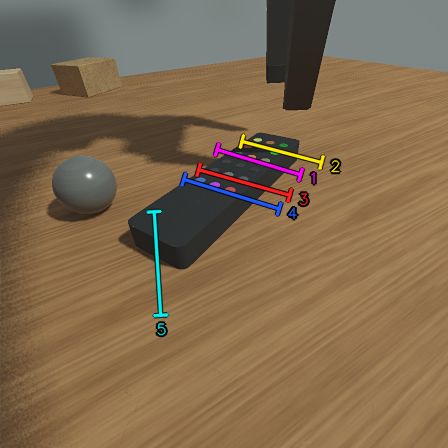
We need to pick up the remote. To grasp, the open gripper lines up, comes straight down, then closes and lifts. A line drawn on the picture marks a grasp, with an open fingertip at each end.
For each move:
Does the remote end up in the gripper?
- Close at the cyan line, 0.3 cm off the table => No
